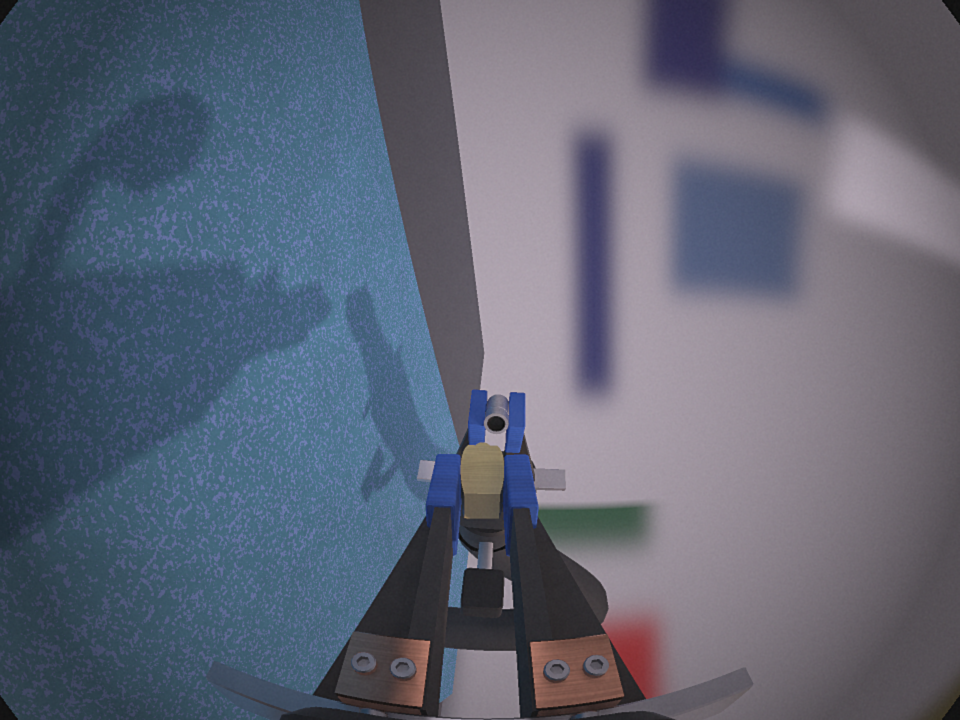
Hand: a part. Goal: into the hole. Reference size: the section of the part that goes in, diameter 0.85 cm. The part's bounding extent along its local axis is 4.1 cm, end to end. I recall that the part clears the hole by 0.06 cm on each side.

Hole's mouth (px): (496, 423)
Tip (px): (482, 449)
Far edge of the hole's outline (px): (495, 431)
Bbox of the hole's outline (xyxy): [487, 415, 505, 431]
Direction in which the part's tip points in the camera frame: [0.01, -0.29, 0.96]
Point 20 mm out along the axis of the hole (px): (494, 444)
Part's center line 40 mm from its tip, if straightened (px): (473, 509)
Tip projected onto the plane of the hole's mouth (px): (487, 420)

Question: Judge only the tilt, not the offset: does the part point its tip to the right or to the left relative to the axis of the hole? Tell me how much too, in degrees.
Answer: Left, 4 degrees

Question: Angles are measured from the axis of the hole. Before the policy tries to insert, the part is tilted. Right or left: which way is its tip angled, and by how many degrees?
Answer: Left, 4 degrees

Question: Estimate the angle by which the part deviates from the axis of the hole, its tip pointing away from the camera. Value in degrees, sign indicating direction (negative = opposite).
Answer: +4

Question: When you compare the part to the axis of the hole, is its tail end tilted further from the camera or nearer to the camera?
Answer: Nearer

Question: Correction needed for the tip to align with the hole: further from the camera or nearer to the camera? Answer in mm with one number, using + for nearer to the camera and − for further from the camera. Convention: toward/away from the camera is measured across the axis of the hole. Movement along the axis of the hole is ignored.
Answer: -1.7

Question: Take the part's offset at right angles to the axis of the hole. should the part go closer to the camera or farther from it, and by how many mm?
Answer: farther from the camera, 1.7 mm

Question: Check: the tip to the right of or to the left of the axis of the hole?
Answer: Left
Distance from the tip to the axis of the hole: 5.3 mm
